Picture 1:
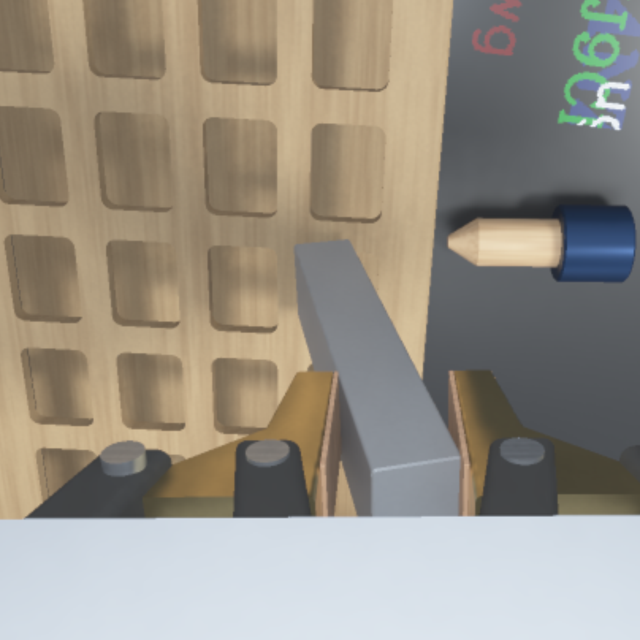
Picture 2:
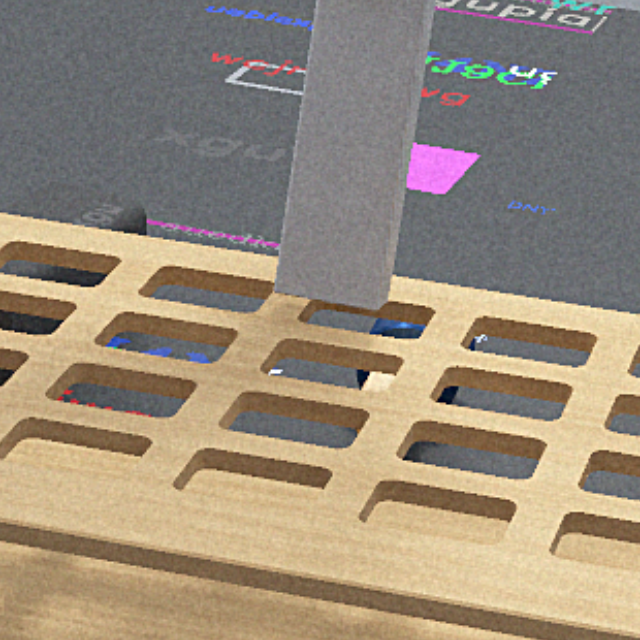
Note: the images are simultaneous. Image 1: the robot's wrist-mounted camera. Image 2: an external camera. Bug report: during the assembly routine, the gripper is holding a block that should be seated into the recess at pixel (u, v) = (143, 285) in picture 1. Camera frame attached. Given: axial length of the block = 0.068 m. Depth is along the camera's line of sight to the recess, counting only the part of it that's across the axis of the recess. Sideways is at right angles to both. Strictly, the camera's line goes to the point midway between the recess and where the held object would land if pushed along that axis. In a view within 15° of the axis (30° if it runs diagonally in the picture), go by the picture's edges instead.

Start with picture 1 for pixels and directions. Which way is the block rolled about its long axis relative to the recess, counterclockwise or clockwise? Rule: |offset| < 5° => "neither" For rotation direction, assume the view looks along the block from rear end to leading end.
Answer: neither
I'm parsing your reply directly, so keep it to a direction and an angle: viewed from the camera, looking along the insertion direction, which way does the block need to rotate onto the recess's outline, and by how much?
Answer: clockwise 4°
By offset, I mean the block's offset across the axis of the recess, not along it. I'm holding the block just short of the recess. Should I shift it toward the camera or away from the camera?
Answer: I should shift it away from the camera.
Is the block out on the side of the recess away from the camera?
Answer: No
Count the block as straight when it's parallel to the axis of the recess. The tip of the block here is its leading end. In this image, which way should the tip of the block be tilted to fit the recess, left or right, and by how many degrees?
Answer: Right, 13 degrees
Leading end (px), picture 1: (323, 278)
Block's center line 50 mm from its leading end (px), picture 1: (382, 427)
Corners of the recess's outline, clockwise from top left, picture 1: (104, 239), (175, 242), (180, 329), (112, 325)
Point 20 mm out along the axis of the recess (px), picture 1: (110, 329)
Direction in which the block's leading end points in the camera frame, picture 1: [-0.22, -0.43, 0.88]
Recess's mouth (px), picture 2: (294, 419)
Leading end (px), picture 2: (331, 297)
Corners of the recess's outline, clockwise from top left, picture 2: (243, 388), (373, 410), (348, 450), (214, 427)
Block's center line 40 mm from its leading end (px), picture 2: (373, 22)
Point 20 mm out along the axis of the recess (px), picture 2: (303, 281)
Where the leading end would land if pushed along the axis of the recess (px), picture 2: (329, 318)
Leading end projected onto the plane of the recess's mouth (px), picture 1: (325, 272)
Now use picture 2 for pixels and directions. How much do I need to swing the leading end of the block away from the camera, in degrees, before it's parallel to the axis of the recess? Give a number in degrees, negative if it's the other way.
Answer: 13
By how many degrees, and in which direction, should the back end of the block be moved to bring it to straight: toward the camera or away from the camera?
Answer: 13°, toward the camera
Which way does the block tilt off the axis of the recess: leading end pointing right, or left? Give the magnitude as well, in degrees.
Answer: Left, 5°
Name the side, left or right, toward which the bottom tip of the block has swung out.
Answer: left
